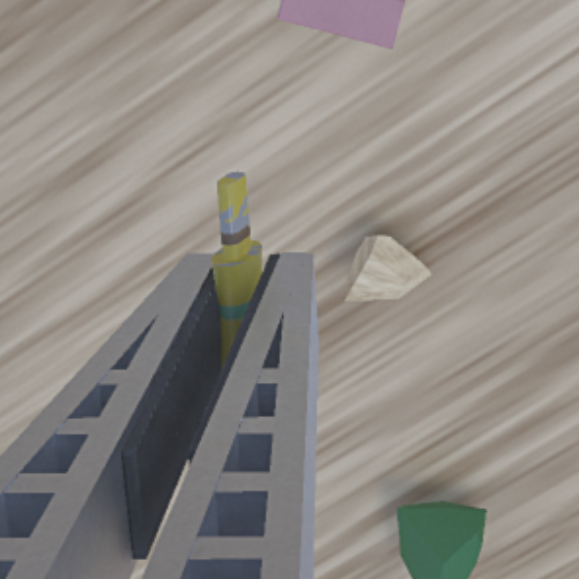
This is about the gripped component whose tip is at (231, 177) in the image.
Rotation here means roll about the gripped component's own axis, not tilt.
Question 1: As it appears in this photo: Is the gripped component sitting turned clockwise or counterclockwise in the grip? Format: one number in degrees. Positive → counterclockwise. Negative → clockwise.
-19
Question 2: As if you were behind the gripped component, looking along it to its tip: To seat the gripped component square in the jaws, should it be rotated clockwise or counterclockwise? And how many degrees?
19° clockwise
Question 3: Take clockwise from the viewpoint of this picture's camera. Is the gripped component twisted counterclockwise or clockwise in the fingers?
Clockwise
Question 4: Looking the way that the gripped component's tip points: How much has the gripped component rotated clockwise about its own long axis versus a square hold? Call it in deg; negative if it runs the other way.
-19
